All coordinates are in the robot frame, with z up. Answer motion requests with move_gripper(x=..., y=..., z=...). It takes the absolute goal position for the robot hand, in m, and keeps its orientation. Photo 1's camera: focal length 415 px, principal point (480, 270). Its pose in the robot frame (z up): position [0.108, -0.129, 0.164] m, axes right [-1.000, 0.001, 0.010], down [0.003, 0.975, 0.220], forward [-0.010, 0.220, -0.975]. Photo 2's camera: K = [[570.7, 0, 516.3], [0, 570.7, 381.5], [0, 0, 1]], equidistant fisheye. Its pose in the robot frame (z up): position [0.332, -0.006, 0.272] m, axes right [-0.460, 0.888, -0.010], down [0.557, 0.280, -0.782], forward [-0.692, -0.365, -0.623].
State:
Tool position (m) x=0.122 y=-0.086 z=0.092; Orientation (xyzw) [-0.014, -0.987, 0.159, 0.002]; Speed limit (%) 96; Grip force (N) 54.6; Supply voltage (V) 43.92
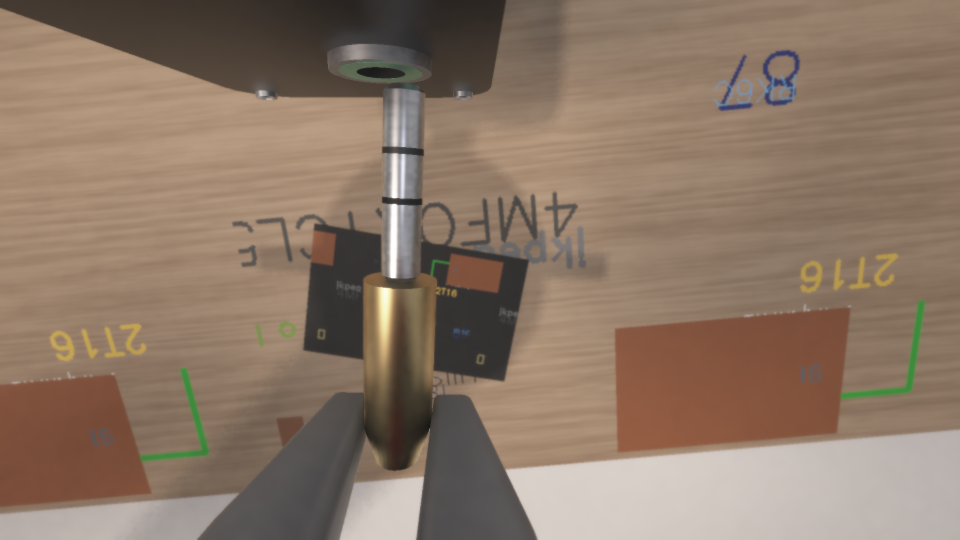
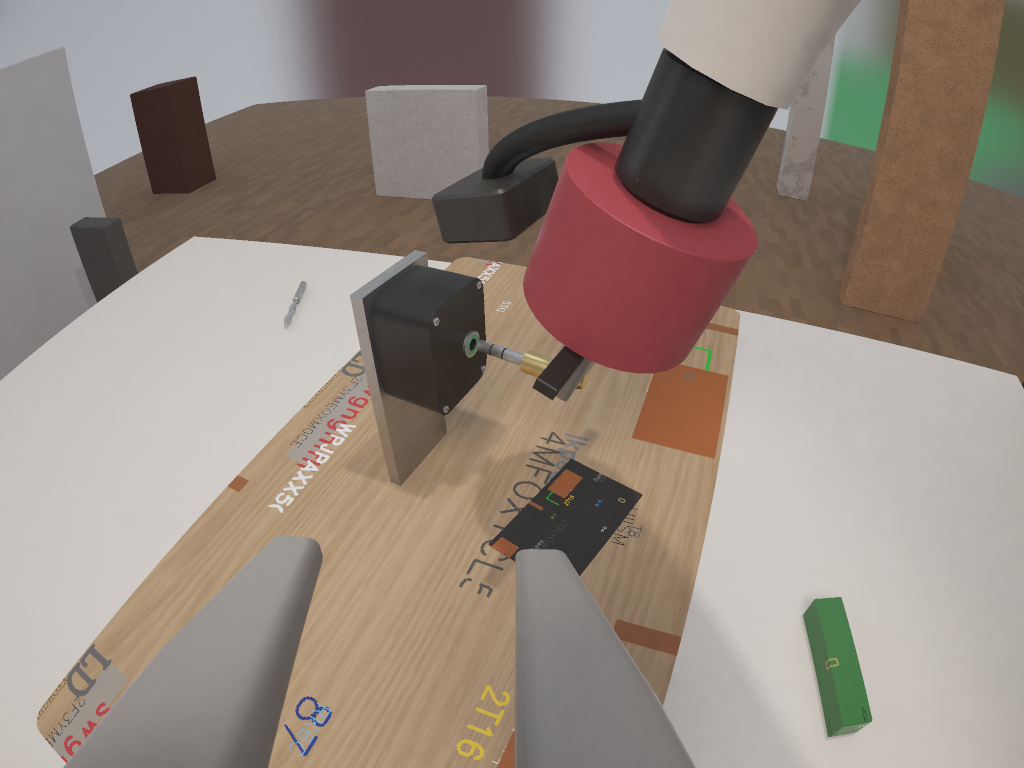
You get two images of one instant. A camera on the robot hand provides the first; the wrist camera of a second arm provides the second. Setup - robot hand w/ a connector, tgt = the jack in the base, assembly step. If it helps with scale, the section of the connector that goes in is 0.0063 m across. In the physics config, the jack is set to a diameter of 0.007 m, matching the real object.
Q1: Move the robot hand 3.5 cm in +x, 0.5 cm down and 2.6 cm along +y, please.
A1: move_gripper(x=0.157, y=-0.060, z=0.087)
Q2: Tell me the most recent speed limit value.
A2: 96%
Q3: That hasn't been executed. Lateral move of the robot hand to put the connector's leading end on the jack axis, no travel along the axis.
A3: move_gripper(x=0.125, y=-0.086, z=0.094)
